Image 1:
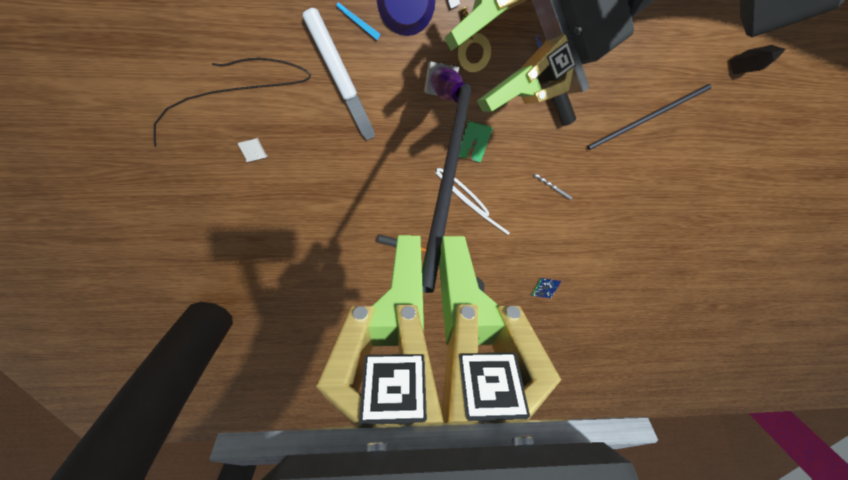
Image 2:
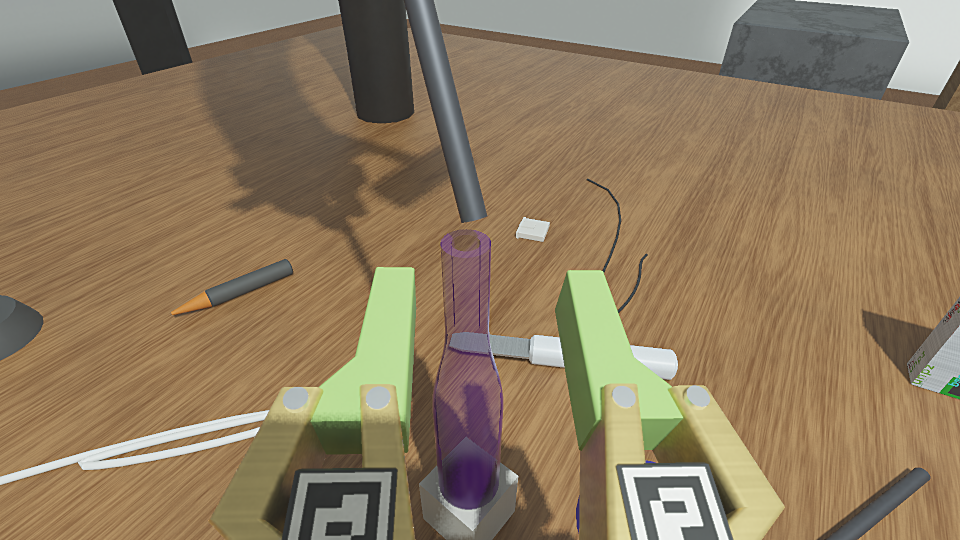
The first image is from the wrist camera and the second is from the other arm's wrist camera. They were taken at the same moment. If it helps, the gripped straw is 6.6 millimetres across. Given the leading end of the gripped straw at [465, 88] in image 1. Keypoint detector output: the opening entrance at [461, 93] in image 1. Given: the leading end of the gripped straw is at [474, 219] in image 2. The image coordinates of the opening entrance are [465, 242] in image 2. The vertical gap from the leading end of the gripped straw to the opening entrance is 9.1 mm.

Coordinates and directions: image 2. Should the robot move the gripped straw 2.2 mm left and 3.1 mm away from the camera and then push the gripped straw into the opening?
No. Tilt the gripped straw's tail end 14° right and 26° toward the camera, pivoting on its tip. Then make that move, and slide it straight in.
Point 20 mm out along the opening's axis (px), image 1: [466, 96]
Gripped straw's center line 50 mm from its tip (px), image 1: [455, 139]
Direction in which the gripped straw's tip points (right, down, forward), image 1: [0.19, -0.83, 0.53]
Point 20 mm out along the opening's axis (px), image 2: [464, 173]
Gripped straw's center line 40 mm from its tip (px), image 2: [431, 50]
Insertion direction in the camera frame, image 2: [-0.01, 0.79, 0.61]
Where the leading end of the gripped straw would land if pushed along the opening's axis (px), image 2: [474, 249]
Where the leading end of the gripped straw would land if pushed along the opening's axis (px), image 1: [463, 87]
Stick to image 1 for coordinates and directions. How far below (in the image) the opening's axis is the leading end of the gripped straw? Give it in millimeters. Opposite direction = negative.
-3.5
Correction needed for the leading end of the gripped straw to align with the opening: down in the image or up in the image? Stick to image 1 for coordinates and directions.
Down
